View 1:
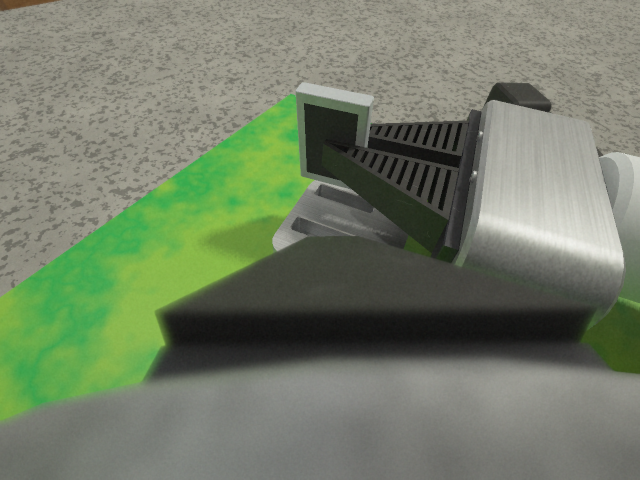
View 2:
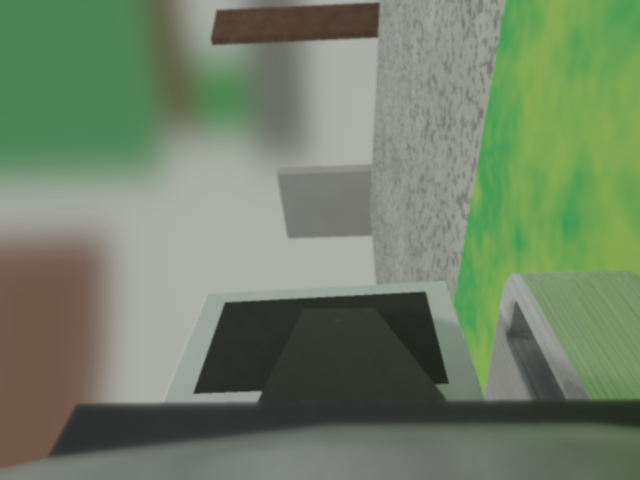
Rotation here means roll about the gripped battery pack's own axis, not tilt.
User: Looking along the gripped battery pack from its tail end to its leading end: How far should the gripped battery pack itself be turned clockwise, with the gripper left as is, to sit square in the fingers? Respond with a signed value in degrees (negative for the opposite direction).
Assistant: 1
